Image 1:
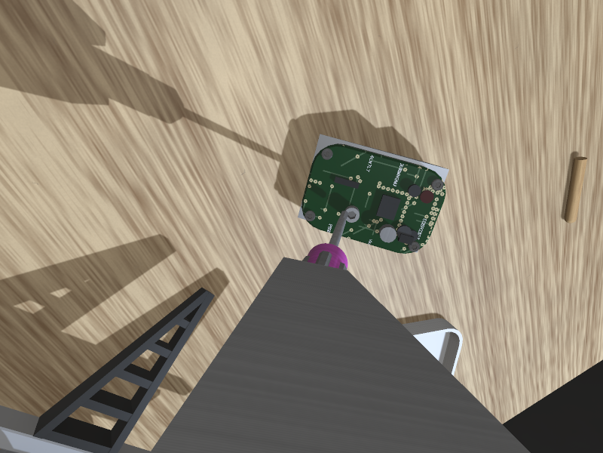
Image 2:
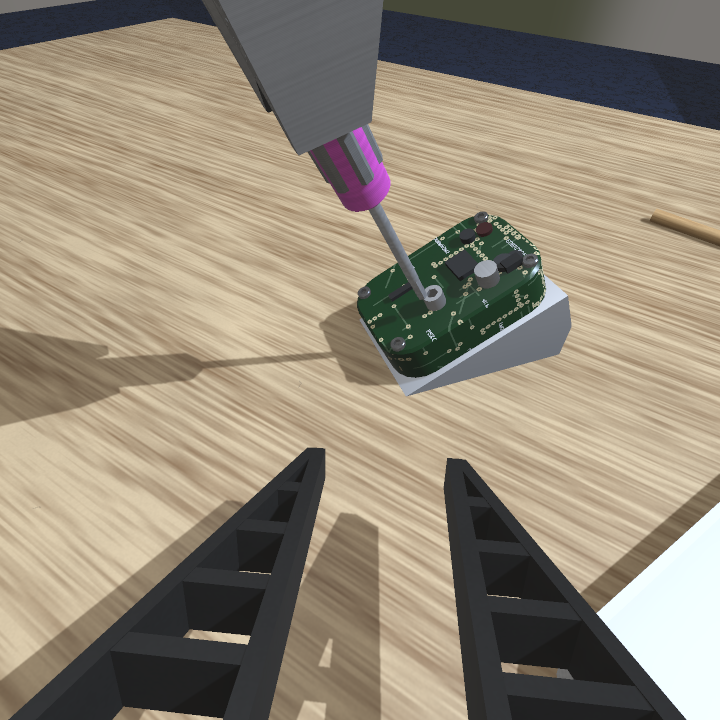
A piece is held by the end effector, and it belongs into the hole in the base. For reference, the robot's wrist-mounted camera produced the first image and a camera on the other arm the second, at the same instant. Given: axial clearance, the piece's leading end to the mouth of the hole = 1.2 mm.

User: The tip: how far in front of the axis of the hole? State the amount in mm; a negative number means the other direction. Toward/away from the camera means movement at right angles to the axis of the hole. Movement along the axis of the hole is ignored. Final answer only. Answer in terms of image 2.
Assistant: 0.5
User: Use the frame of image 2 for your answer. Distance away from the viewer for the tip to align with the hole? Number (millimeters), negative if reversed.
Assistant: 0.5
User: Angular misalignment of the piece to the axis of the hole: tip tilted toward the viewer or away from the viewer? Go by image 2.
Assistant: Away
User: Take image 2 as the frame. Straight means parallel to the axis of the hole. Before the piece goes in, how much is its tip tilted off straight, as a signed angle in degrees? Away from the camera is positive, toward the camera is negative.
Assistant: +7°
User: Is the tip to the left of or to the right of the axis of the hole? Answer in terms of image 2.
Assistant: Left
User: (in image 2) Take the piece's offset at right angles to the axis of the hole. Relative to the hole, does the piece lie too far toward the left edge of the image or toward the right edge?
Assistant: It lies too far toward the left edge.
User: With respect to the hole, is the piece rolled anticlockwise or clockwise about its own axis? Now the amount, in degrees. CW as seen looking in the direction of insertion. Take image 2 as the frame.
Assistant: Hard to tell from this view: somewhere between 16° clockwise and 15° anticlockwise. A closer look or another angle would help.
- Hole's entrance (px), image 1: (351, 215)
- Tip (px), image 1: (344, 213)
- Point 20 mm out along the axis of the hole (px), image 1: (351, 226)
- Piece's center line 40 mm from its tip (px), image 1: (331, 251)
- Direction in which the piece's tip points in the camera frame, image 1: [0.23, -0.34, 0.91]
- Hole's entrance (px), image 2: (431, 293)
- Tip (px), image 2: (422, 296)
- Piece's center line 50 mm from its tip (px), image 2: (362, 184)
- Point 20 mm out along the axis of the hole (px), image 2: (412, 249)
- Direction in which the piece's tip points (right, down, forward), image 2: [0.39, 0.42, 0.82]
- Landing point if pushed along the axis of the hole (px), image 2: (423, 298)
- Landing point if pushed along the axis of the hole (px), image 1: (344, 213)
